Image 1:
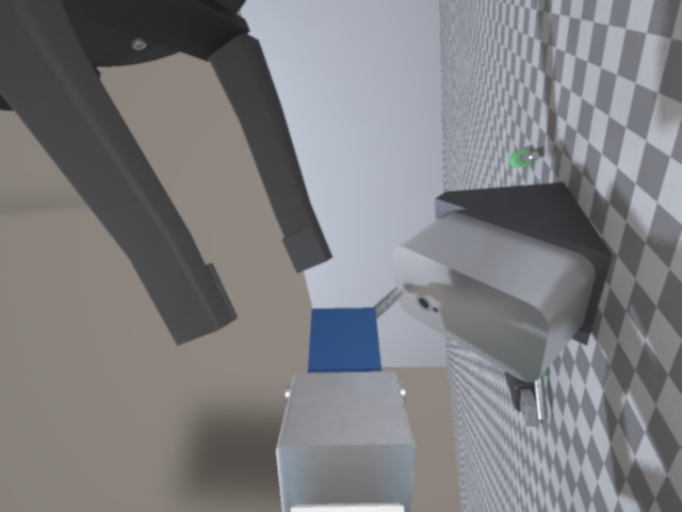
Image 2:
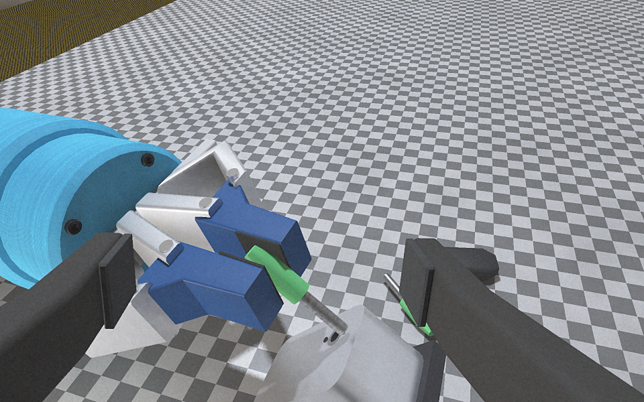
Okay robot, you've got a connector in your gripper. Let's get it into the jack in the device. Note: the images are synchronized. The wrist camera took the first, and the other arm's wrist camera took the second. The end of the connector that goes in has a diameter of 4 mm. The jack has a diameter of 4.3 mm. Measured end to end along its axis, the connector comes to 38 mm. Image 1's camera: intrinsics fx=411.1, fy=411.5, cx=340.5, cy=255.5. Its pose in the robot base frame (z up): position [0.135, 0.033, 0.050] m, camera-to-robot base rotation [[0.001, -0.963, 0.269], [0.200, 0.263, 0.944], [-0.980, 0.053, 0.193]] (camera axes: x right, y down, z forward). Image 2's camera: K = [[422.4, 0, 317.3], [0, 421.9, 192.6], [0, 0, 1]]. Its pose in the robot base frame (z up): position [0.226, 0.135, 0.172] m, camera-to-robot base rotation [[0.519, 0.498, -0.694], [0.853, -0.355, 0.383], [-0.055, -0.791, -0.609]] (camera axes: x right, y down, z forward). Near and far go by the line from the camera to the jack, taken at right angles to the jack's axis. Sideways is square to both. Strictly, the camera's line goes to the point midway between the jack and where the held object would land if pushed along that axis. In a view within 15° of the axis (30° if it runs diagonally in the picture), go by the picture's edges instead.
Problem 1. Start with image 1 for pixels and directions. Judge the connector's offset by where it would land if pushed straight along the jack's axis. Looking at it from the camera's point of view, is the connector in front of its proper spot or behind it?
behind
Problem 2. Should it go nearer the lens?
Yes
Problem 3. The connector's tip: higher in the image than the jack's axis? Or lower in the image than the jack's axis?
higher
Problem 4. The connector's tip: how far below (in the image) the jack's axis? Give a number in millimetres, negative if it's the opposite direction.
-8.4
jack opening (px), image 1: (423, 303)
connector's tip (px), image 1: (400, 290)
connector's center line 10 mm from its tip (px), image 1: (381, 307)
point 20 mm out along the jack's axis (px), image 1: (383, 337)
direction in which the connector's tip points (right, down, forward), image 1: [0.71, -0.52, 0.47]
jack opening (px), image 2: (335, 336)
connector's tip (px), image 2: (345, 331)
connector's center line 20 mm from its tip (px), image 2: (296, 290)
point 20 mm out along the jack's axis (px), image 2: (288, 298)
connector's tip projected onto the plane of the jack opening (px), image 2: (349, 334)
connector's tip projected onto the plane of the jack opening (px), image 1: (403, 287)
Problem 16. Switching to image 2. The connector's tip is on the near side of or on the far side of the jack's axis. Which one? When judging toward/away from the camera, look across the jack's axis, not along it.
near side
